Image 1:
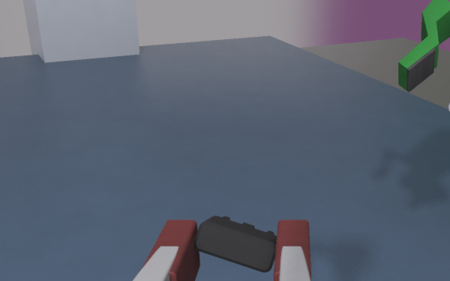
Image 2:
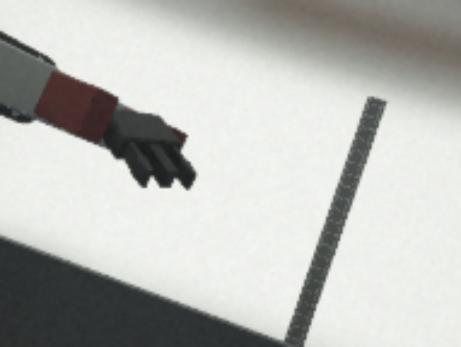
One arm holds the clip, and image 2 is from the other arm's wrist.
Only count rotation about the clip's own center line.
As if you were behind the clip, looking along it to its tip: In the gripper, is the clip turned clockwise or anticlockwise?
Clockwise
